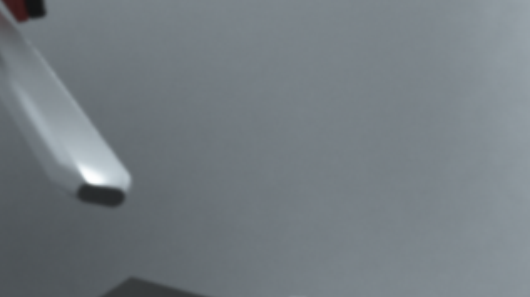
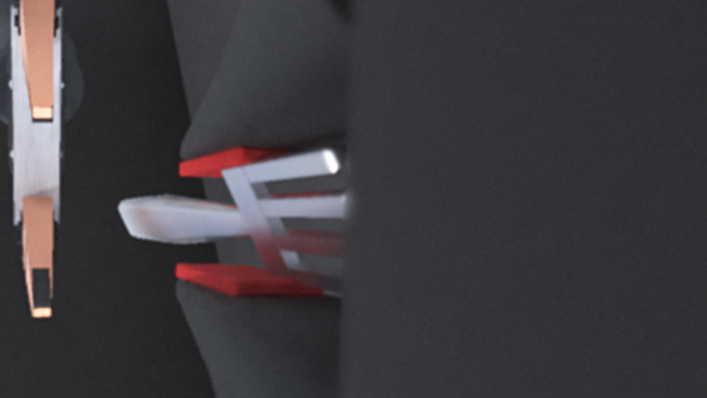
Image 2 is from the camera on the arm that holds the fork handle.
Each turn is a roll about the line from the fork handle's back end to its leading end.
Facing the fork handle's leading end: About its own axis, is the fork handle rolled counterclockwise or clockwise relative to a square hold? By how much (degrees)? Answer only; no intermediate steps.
Clockwise, 27.7°
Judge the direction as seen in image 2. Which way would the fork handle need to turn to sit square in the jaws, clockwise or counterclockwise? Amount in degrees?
Clockwise, 27.7°
